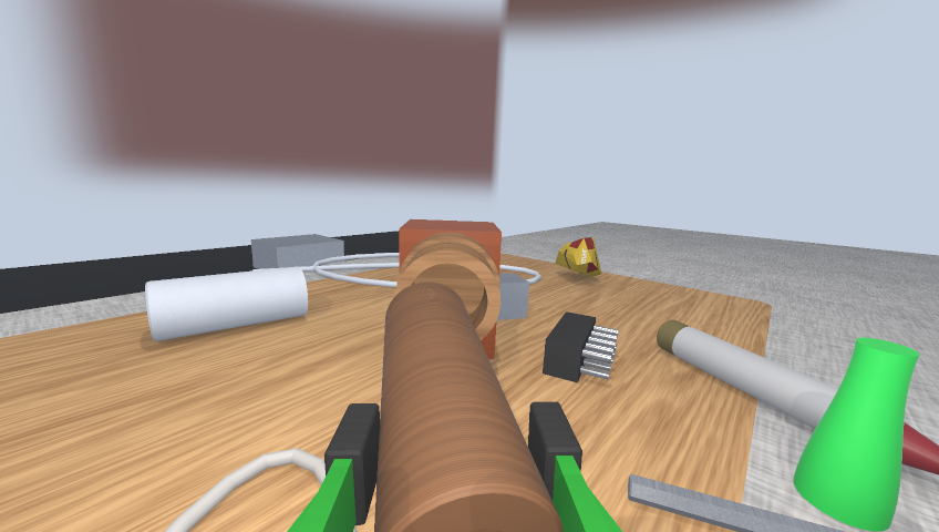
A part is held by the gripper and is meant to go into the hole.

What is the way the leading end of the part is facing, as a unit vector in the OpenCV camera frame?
[-0.19, -0.29, 0.94]
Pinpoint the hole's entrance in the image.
(447, 302)
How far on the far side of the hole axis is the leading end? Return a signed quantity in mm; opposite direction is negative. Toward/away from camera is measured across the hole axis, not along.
3.2
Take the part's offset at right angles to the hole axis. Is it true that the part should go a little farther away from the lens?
No
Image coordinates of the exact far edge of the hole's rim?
(442, 339)
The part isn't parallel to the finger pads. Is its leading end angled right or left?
Left
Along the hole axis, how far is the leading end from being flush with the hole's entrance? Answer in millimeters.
12.1 mm
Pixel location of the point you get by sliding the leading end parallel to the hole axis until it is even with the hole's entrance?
(429, 308)
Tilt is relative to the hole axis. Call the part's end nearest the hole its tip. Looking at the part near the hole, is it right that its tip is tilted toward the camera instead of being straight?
Yes
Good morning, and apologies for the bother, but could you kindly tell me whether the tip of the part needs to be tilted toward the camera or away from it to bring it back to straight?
Away
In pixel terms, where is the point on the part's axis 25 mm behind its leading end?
(433, 358)
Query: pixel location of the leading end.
(426, 319)
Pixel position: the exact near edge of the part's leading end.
(432, 282)
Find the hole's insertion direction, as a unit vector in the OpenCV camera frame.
[-0.03, -0.22, 0.97]
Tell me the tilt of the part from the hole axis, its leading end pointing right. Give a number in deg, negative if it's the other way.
-10
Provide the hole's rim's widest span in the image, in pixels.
80 px
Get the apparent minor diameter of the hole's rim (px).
76 px
